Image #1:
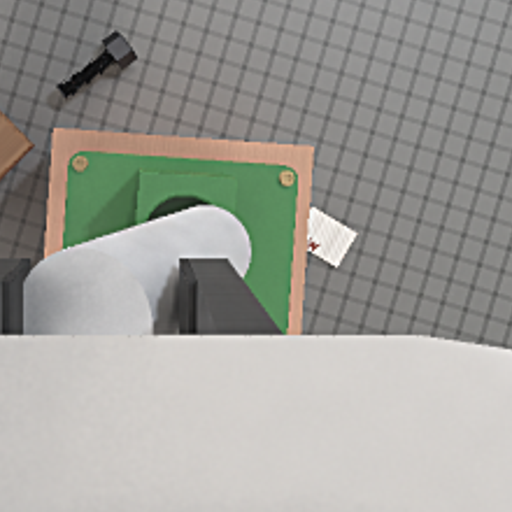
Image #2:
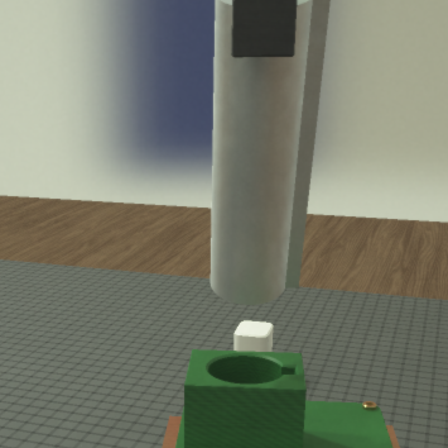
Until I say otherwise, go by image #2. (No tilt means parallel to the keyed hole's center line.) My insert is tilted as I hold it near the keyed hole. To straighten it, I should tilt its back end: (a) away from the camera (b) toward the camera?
a

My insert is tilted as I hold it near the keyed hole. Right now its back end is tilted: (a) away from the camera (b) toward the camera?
b

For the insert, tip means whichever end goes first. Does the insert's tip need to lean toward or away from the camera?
It needs to lean toward the camera.

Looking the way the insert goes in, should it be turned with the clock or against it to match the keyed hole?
With it

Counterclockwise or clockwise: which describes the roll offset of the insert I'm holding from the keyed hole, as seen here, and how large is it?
Counterclockwise, 4°.

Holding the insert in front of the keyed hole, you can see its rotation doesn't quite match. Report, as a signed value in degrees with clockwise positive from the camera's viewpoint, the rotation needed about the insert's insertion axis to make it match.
+4 degrees

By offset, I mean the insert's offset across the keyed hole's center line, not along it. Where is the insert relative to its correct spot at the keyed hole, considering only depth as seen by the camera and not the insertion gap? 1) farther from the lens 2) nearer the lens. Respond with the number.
1

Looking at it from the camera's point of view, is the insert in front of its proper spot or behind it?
behind

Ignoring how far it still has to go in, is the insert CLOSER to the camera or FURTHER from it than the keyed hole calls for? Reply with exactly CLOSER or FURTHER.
FURTHER
